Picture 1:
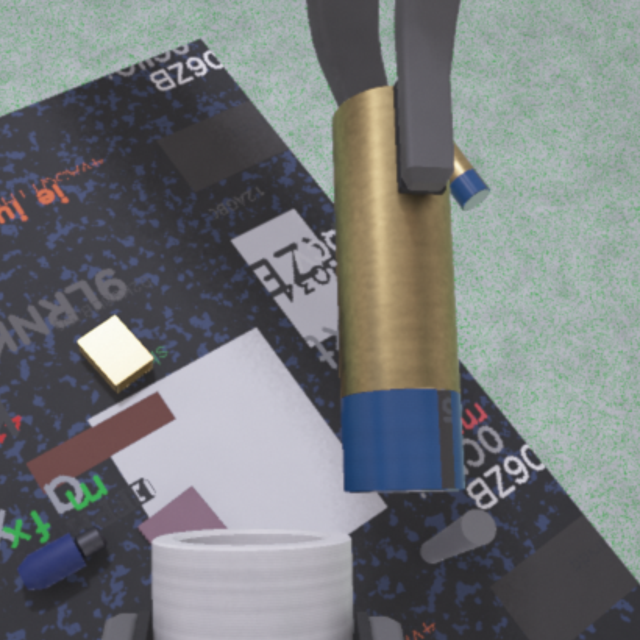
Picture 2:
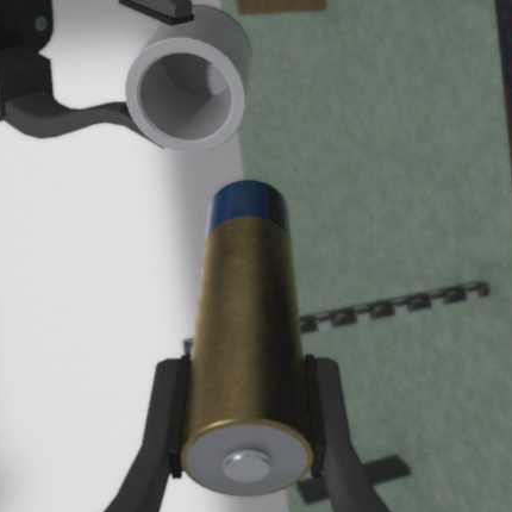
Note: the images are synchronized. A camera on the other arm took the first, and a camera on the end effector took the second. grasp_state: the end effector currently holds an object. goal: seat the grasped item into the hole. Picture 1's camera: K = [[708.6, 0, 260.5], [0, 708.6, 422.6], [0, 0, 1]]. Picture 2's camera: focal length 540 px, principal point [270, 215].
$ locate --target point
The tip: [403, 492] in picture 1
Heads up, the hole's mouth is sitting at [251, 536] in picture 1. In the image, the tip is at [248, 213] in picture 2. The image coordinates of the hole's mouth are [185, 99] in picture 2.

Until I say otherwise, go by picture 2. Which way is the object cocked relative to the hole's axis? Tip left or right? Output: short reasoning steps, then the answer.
Tip at [248, 213]
50 mm back along its center line: [247, 361]
If it were straight, that would be at [236, 361]
The difference has a component of 11.4 px right
At about 5.32 px/mm, that's 11.4 / 5.32 = 2.1 mm
Its back end leans asin(2.1 / 50) = 2° that way, so its tip points left
Answer: Left

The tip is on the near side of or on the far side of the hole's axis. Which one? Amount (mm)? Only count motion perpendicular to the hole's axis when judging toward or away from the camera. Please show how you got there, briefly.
Picture 2: tip at [248, 213], hole at [185, 99]
Picture 1: tip at [403, 492], hole at [251, 536]
Let g be the gap along the axis, d the offset away from picture 2's camera, and s the offset to the right in picture 2
s ≈ 21.0 mm
In picture 2 it looks 21.1 mm out along the axis: 0.4 g + 0.9 d - 0.18 s = 21.1
In picture 1 it looks 7.3 mm out along the axis: 1.0 g - 0.01 d + 0.1 s = 7.3
Solving: g = 5.5 mm, d = 25.2 mm
Answer: 25.2 mm to the far side

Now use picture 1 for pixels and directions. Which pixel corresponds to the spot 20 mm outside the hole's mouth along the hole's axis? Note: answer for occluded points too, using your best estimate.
[249, 402]

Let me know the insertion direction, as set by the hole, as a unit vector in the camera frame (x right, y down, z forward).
[0.02, 1.00, -0.06]

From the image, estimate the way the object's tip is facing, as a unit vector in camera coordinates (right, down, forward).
[0.02, 0.99, -0.10]

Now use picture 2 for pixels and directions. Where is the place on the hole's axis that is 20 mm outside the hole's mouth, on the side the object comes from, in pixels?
[172, 135]

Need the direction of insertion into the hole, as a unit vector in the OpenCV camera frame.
[0.01, -0.56, 0.83]

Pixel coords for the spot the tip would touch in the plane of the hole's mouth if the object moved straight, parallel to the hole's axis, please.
[249, 202]

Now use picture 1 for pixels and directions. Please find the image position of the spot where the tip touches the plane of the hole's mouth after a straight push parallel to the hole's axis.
[404, 523]
